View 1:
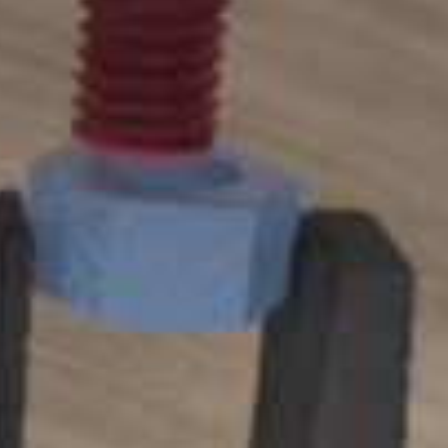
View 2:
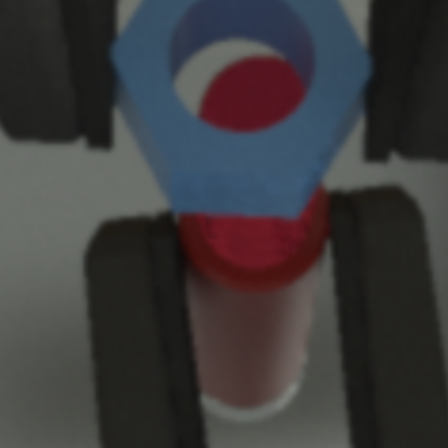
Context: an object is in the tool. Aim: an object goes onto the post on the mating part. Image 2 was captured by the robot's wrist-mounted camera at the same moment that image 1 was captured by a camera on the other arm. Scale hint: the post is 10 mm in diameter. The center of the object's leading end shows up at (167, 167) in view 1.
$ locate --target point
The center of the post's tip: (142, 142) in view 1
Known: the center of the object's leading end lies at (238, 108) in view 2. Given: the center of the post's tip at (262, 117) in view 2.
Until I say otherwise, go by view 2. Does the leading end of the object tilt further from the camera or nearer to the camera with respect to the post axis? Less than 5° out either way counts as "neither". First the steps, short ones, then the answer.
If it were straight, the object would be seen about 22° from end-on
It's seen about 22° from end-on
Its back end leans 22 - 22 = 0°
So: neither

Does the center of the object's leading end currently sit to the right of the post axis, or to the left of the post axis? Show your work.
Leading end at (238, 108), post at (262, 117)
Gap along the axis ≈ 1.5 mm
Pushed straight on, it lands at (238, 116)
Its miss has a component of 24.2 px to the left
Scale that way ≈ 13.38 px/mm
Offset = 24.2 / 13.38 = 1.8 mm
So: Left
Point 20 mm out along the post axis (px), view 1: (118, 424)
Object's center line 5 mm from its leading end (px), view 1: (160, 240)
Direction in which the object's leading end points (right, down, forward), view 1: [0.11, -0.89, -0.44]
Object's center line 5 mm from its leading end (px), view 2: (240, 80)
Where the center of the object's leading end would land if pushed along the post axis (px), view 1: (169, 144)
